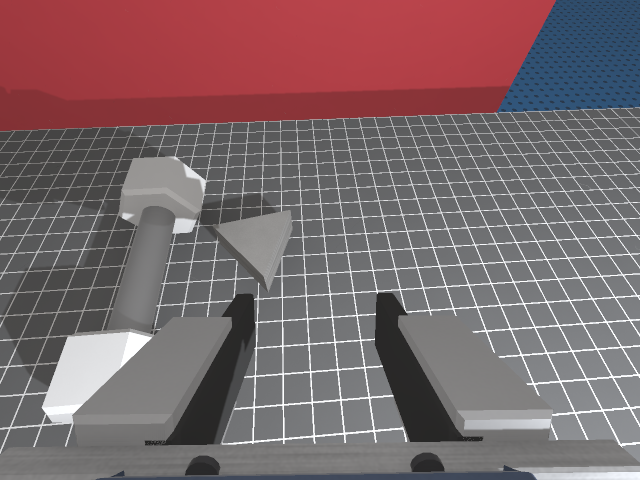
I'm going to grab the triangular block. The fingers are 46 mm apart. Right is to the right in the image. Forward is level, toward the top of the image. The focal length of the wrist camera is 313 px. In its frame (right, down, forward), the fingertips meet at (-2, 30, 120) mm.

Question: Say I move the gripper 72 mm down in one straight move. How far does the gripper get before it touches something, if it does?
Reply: All the way

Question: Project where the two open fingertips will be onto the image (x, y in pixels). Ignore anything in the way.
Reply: (275, 364) and (355, 363)
